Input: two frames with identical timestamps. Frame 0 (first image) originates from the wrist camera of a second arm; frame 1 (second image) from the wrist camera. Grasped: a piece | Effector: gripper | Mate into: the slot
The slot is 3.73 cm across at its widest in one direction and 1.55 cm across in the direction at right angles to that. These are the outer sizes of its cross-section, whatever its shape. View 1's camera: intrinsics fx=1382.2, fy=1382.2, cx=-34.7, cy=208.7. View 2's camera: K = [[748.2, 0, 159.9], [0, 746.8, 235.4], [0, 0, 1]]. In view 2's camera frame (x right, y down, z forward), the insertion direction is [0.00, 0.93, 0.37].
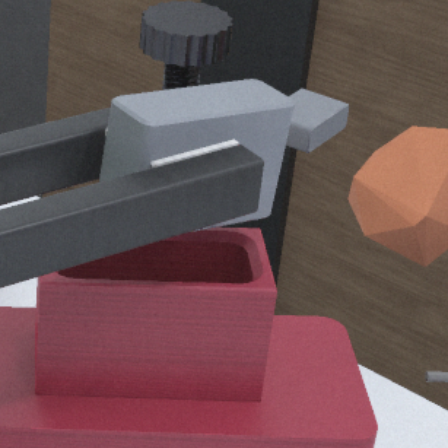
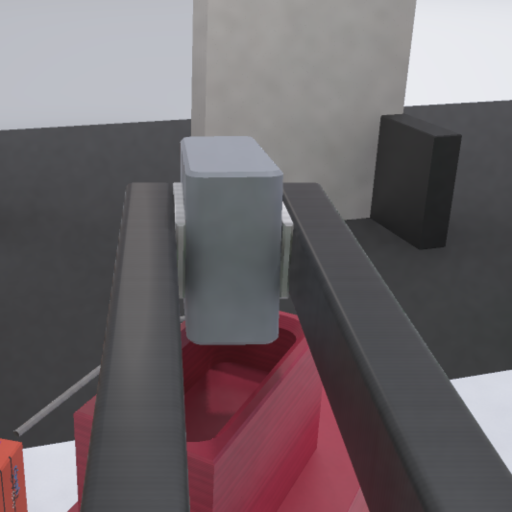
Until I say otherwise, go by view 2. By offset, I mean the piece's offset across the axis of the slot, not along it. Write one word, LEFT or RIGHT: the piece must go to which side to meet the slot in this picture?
LEFT
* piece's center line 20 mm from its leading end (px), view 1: (201, 120)
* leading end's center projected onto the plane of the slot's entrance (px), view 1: (179, 251)
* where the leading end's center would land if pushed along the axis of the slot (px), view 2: (222, 346)
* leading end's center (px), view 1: (183, 216)
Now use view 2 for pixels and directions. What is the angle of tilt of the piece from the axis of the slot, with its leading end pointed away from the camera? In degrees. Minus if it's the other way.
-6
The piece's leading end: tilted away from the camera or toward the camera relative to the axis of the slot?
toward
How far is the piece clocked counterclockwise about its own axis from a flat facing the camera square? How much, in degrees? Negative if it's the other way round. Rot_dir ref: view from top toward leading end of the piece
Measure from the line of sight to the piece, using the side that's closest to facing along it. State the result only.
5
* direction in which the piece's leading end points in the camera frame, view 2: [0.01, 0.96, 0.27]
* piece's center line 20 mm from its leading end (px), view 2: (224, 178)
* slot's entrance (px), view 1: (154, 254)
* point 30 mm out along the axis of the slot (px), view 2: (219, 179)
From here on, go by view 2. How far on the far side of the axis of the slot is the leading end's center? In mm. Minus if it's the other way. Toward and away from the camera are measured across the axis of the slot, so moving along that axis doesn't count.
4.9
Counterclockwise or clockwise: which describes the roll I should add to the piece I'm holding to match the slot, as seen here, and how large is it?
Clockwise, 31°.
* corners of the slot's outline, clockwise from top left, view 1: (56, 230), (246, 235), (257, 279), (57, 273)
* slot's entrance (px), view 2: (214, 361)
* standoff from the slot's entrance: 8.1 mm
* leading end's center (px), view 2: (223, 302)
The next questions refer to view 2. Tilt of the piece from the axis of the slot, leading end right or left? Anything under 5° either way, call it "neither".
neither
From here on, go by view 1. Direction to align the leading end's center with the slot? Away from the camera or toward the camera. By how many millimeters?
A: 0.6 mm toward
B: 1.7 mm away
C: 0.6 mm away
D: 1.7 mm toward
D
